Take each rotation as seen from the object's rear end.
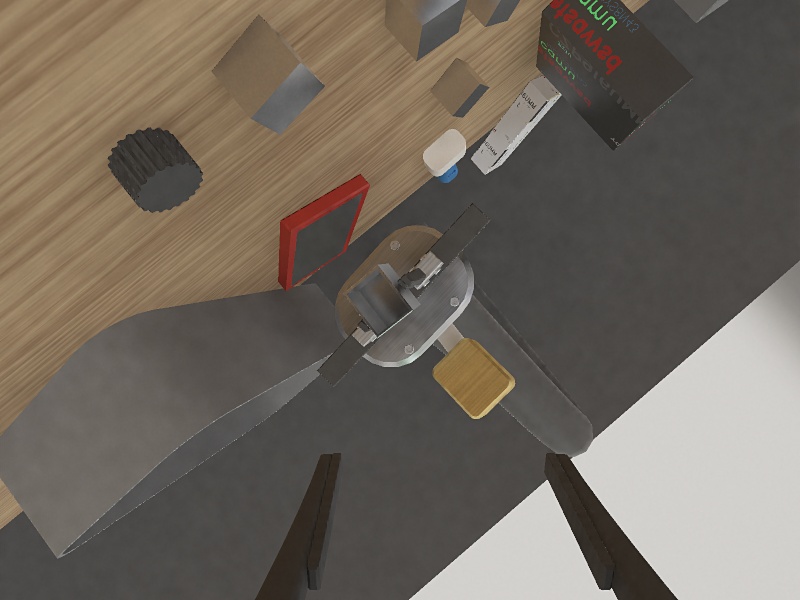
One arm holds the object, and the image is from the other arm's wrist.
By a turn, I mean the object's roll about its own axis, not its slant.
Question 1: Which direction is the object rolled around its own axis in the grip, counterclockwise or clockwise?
counterclockwise
